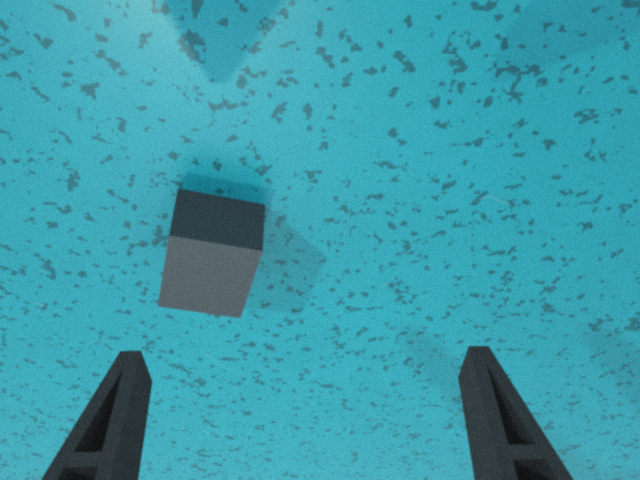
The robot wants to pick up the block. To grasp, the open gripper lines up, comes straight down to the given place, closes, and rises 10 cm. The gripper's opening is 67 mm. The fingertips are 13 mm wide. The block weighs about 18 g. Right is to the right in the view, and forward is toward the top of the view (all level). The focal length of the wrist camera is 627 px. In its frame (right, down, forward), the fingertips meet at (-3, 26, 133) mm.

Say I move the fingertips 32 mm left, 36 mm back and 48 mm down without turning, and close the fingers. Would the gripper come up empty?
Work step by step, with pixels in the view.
Open fingertips: (89, 290) and (310, 287)
Their height above the table: 25 mm
Way in: clear.
Between the pads: nothing. They close 5 mm short of it.
Answer: Yes
